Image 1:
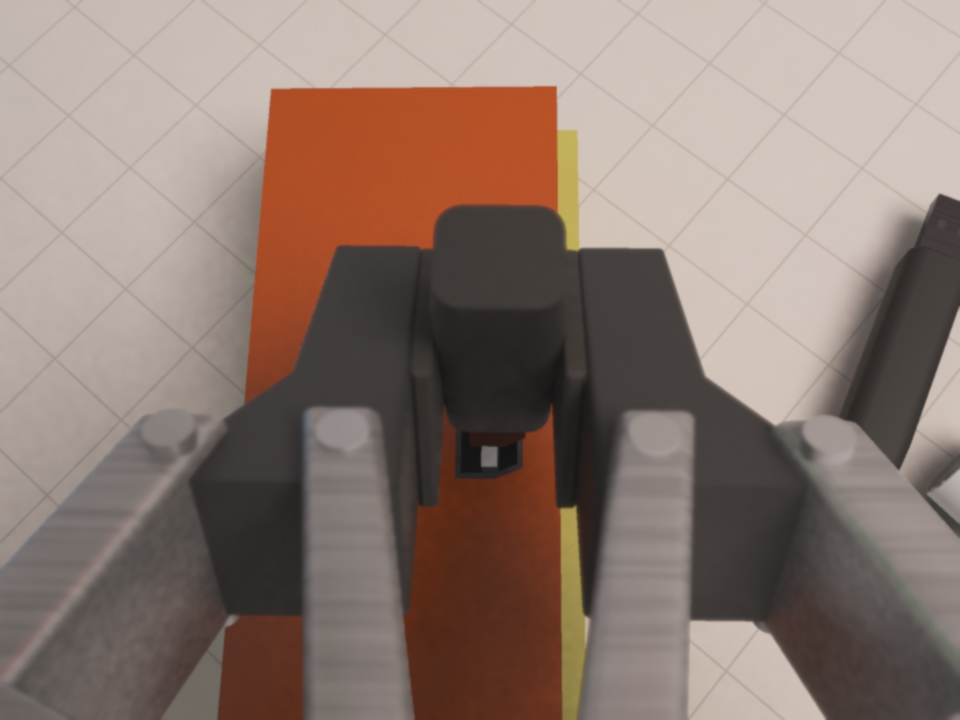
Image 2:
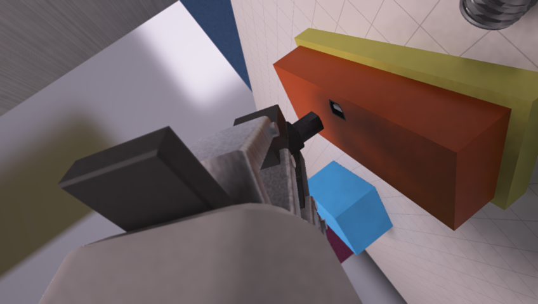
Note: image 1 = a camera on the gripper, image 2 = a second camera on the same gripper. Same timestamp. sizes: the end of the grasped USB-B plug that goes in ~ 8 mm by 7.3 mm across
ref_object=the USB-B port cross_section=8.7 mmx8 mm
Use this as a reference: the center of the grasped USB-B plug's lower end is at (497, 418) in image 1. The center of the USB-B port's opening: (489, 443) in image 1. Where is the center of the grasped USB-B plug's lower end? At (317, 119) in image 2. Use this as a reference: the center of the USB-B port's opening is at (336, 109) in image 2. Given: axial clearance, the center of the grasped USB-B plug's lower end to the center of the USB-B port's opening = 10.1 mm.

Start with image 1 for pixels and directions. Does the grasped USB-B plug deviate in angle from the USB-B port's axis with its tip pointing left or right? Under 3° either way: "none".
none
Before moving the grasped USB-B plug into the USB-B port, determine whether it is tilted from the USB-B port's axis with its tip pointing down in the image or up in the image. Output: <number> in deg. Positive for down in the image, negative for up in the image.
+1
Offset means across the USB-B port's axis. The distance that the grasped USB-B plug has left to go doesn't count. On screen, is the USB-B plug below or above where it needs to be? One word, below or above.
above
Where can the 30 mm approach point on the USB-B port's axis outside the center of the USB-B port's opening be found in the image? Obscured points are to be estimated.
(480, 381)
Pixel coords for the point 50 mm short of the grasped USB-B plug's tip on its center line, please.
(499, 262)
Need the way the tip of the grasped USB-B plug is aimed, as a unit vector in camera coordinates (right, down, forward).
[0.01, 0.33, 0.94]
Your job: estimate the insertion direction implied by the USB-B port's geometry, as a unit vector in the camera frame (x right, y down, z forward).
[0.03, 0.31, 0.95]
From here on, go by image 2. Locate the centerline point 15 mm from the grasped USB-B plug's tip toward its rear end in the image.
(290, 137)
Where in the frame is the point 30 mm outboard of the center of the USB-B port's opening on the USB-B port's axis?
(285, 147)
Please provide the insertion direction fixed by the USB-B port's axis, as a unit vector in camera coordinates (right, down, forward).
[0.80, -0.59, 0.09]
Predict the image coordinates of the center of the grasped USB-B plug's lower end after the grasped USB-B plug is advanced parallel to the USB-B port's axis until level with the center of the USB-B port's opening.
(334, 106)
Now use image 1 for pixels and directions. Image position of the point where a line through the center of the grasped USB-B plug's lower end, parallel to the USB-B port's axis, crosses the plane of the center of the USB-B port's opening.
(499, 436)
